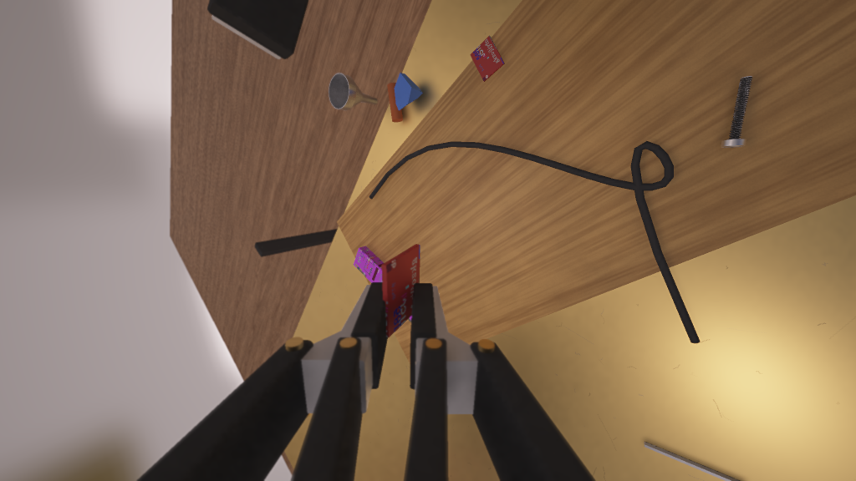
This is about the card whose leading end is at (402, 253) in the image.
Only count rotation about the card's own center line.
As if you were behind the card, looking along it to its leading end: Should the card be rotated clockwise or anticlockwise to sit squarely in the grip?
Clockwise
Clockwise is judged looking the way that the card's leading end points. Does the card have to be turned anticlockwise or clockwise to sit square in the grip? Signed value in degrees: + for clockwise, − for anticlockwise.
30
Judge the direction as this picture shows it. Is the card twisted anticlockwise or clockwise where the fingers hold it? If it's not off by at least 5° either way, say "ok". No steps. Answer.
Clockwise
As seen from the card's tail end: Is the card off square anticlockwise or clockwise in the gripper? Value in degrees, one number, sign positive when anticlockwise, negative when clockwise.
30
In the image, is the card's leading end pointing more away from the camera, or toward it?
Toward
